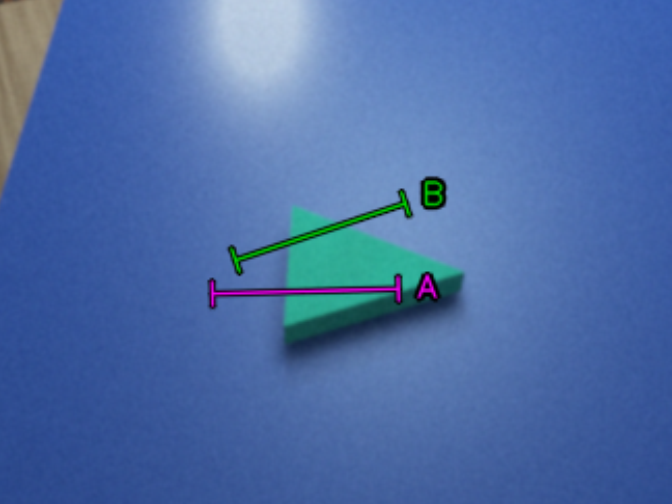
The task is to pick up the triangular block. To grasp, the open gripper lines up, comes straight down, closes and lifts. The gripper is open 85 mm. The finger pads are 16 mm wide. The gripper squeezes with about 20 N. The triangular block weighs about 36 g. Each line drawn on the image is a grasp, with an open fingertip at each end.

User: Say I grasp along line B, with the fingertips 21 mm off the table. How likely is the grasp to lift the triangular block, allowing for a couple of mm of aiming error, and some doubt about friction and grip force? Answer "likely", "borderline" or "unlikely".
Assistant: unlikely
